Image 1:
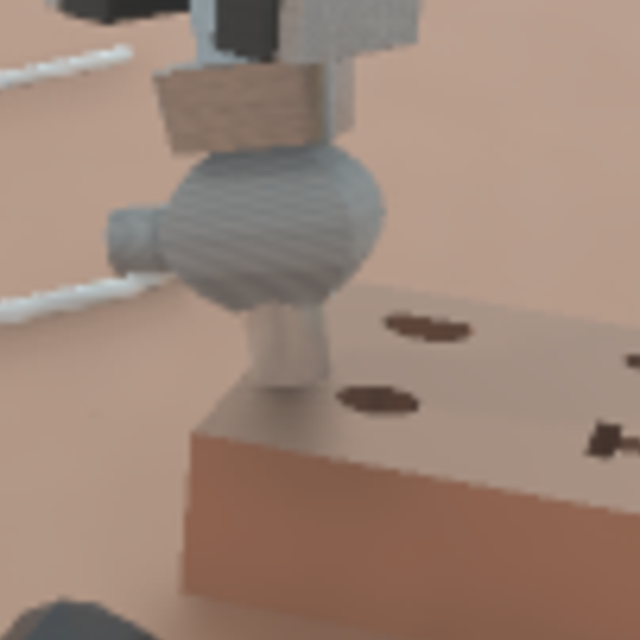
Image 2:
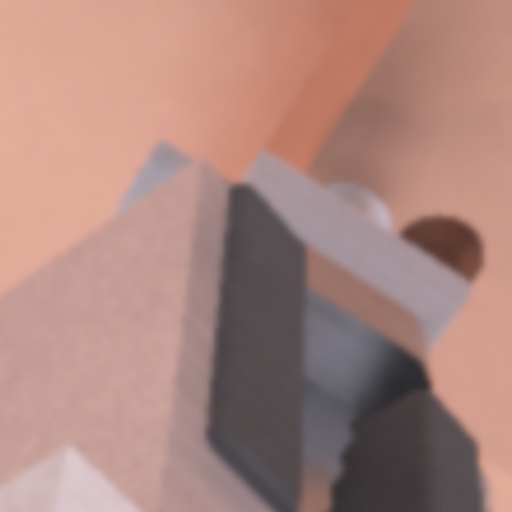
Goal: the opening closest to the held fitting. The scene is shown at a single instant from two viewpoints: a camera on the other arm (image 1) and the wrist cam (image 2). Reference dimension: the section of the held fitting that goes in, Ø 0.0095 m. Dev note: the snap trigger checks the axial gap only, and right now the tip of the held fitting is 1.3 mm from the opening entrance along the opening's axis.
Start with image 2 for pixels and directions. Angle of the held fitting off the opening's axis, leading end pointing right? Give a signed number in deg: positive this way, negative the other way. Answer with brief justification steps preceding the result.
Leading end at (345, 227)
20 mm back along its center line: (314, 303)
If it were straight, that would be at (346, 343)
The difference has a component of 29.3 px left
At about 10.97 px/mm, that's 29.3 / 10.97 = 2.7 mm
Its tail end leans asin(2.7 / 20) = 8° that way, so its leading end points right
Answer: 8
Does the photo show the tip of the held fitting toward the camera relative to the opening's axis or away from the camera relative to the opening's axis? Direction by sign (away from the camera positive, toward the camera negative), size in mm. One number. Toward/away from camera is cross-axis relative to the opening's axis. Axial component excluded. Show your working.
Image 2: leading end at (345, 227), opening at (437, 256)
Image 1: leading end at (291, 378), opening at (378, 400)
Let g be the gap along the axis, d the offset away from image 2's camera, and s the offset to the right in image 2
s ≈ -9.2 mm
In image 2 it looks -3.7 mm out along the axis: 0.54 g + 0.84 d + 0.04 s = -3.7
In image 1 it looks 1.4 mm out along the axis: 0.94 g - 0.32 d + 0.14 s = 1.4
Solving: g = 1.2 mm, d = -4.8 mm
Answer: -4.8
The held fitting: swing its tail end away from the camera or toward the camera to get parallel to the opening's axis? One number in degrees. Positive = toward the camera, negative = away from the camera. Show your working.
Leading end at (345, 227)
20 mm back along its center line: (314, 303)
If it were straight, that would be at (346, 343)
The difference has a component of 37.8 px toward the camera
At about 9.14 px/mm, that's 37.8 / 9.14 = 4.1 mm
Its tail end leans asin(4.1 / 20) = 12° that way, so its leading end points away from the camera
Answer: -12
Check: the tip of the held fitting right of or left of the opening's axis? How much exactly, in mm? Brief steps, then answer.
Leading end at (345, 227), opening at (437, 256)
Gap along the axis ≈ 1.3 mm
Pushed straight in, it lands at (345, 220)
Its miss has a component of 89.9 px left
Scale that way ≈ 9.81 px/mm
Offset = 89.9 / 9.81 = 9.2 mm
Answer: left, 9.2 mm
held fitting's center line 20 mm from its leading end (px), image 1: (272, 209)
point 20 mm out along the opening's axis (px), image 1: (395, 235)
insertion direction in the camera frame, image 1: [-0.05, 0.93, 0.37]
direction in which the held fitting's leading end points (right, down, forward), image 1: [0.13, 0.97, 0.20]
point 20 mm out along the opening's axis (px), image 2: (446, 373)
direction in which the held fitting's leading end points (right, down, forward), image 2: [0.16, -0.46, 0.88]
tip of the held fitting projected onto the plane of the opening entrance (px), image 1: (290, 388)
